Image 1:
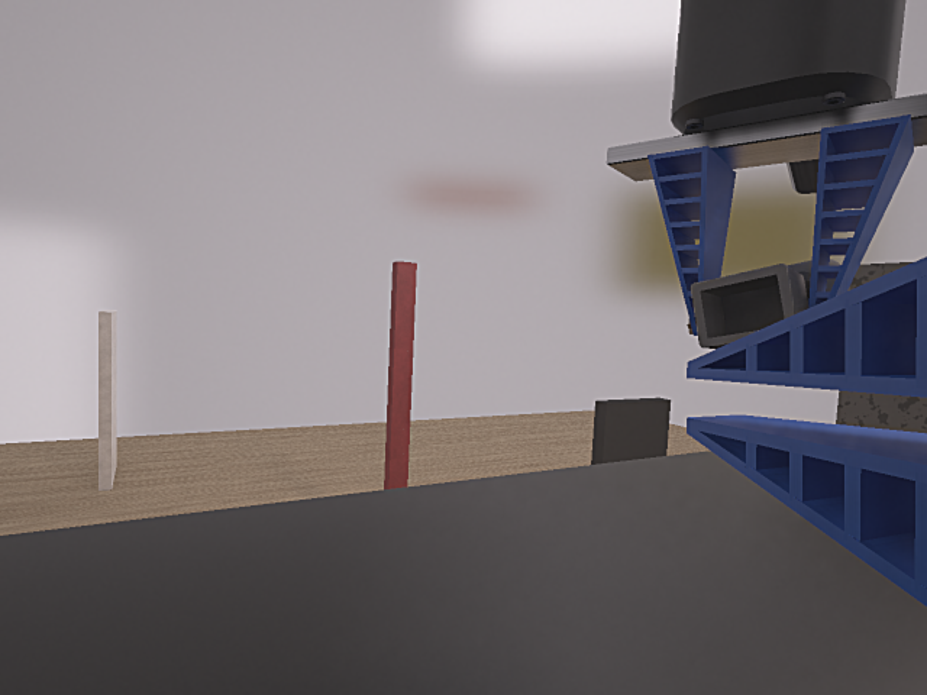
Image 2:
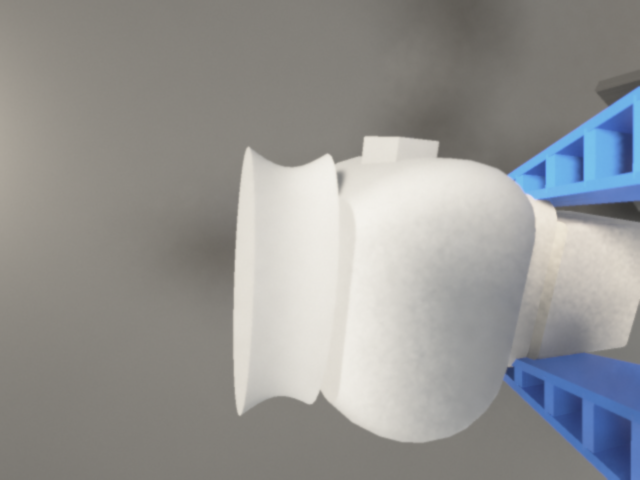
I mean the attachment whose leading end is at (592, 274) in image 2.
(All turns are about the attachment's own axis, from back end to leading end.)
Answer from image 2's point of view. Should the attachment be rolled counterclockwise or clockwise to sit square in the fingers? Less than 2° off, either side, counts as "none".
Counterclockwise

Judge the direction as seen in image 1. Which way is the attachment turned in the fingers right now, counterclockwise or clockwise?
Counterclockwise

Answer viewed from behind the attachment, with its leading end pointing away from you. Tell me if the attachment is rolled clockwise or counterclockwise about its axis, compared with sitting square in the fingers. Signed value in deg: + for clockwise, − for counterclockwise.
+13

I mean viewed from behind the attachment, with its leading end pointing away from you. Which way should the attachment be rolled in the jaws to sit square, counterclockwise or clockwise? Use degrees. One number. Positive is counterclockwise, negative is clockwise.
+13

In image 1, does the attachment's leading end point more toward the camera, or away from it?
Toward
